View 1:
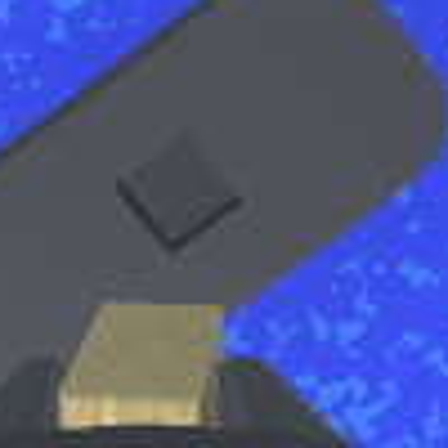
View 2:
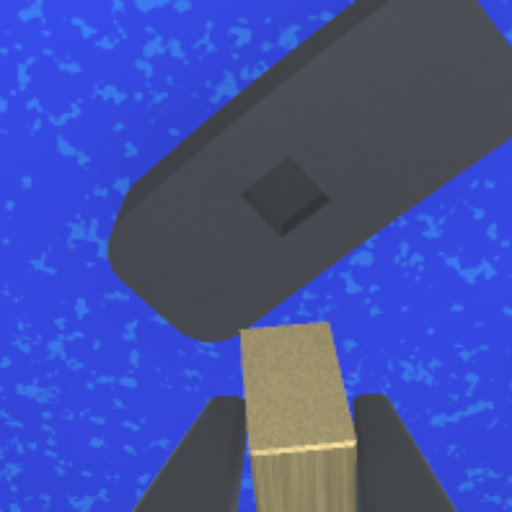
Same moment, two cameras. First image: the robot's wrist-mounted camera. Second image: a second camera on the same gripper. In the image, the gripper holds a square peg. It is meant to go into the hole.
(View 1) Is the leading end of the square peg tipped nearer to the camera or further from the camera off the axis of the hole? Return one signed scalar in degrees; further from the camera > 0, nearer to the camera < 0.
0.5
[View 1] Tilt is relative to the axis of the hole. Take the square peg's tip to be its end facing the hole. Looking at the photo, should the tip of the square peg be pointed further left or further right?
It should be pointed further left.
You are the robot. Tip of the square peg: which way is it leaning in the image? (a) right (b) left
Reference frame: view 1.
a
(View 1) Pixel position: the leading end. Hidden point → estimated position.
[163, 357]
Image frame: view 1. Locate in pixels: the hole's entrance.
[178, 195]
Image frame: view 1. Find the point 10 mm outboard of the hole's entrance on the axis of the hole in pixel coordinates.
[175, 213]
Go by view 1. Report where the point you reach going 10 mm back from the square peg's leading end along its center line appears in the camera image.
[152, 391]
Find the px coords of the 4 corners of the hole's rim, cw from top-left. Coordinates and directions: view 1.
[113, 187], [186, 133], [243, 202], [170, 255]
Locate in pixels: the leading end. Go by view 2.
[286, 359]
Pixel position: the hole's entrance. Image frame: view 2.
[285, 197]
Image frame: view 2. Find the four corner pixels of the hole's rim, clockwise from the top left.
[240, 194], [289, 155], [330, 200], [282, 237]
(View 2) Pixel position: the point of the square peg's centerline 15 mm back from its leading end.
[295, 422]
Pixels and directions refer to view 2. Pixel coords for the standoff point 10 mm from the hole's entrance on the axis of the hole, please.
[286, 216]
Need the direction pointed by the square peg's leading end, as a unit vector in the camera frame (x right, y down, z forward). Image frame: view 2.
[-0.15, -0.62, 0.77]
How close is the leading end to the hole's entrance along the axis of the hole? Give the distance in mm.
63.2 mm
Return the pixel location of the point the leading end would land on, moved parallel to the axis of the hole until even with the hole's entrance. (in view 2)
[282, 192]
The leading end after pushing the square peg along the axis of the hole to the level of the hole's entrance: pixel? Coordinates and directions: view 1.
[182, 202]
